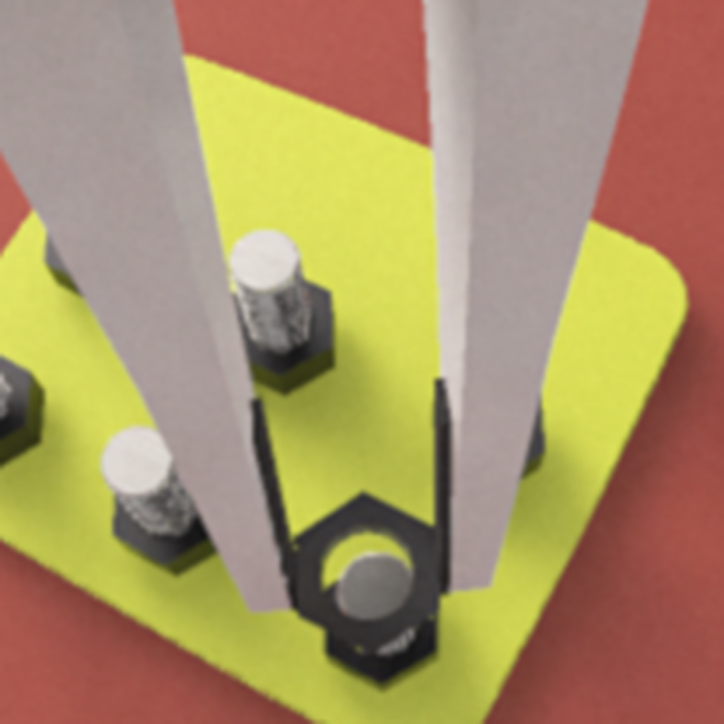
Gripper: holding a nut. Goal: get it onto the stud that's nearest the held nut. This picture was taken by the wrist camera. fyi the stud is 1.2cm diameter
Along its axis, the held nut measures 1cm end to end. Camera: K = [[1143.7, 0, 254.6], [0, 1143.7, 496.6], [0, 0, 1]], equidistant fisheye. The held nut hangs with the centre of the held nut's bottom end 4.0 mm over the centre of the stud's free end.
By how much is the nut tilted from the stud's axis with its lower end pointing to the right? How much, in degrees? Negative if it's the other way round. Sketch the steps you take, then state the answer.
Lower end at (368, 577)
10 mm back along its center line: (367, 572)
If it were straight, that would be at (365, 561)
The difference has a component of 1.7 px to the right
At about 7.43 px/mm, that's 1.7 / 7.43 = 0.2 mm
Its top leans asin(0.2 / 10) = 1° that way, so its lower end points to the left
So: -1
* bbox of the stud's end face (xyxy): [338, 551, 416, 628]
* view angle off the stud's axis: 12°
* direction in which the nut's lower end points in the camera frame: [0.11, 0.14, 0.98]
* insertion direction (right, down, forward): [0.13, 0.29, 0.95]
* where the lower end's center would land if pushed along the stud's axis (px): (369, 583)
